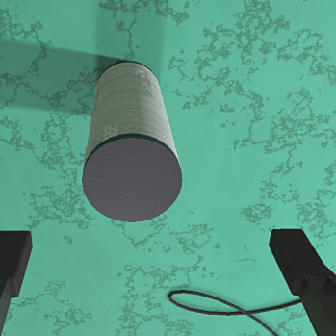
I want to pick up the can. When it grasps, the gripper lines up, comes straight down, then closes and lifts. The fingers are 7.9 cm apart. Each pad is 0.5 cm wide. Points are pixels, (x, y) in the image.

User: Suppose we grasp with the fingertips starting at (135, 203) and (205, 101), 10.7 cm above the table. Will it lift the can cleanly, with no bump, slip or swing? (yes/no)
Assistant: no
